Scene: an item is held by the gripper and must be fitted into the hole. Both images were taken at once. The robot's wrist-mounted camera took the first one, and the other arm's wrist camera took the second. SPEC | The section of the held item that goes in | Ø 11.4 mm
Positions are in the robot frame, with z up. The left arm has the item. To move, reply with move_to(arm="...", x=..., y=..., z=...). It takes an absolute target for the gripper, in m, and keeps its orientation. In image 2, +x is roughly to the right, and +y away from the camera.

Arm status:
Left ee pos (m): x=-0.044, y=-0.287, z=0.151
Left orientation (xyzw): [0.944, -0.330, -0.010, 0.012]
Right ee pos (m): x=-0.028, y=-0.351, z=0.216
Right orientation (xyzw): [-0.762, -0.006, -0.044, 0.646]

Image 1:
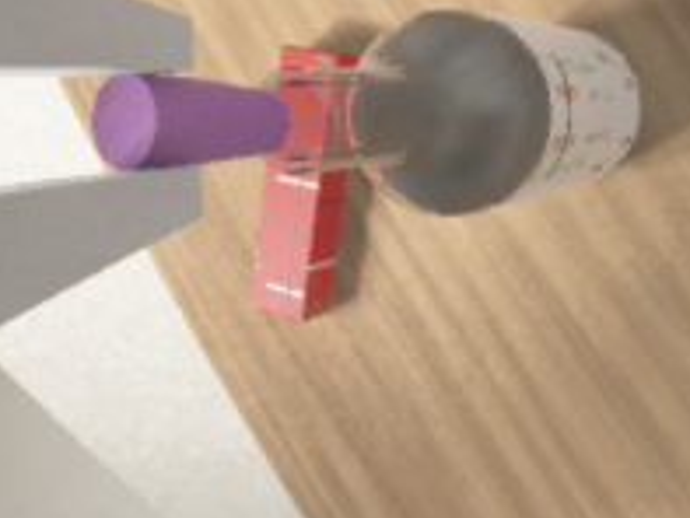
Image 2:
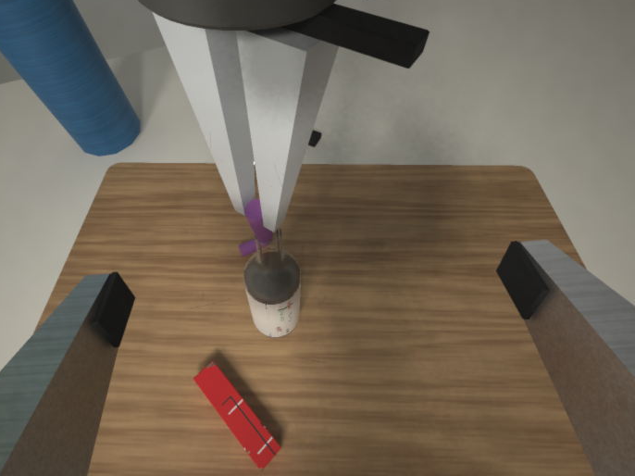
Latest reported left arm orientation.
[0.944, -0.330, -0.010, 0.012]
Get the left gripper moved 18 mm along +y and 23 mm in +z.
move_to(arm="left", x=-0.044, y=-0.269, z=0.174)
